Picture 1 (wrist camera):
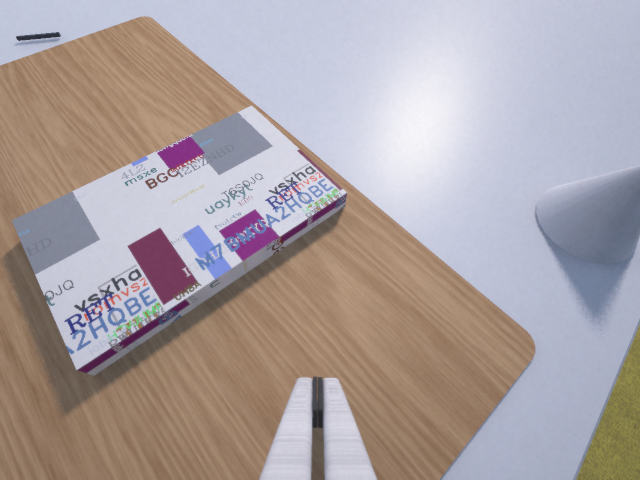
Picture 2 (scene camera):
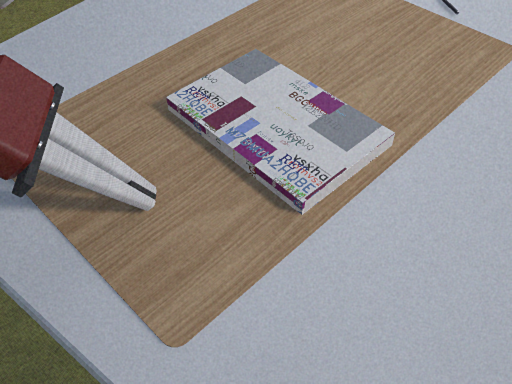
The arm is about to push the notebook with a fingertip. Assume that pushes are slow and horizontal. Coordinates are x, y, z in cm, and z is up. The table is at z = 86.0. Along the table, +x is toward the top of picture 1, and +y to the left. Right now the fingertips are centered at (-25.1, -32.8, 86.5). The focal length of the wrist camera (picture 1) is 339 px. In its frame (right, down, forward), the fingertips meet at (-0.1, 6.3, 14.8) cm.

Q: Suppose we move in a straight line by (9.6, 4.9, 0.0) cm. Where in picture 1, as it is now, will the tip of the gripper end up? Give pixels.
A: (234, 207)

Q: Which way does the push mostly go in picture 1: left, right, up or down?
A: up

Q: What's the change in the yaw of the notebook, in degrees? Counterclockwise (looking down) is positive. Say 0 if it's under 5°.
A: 17
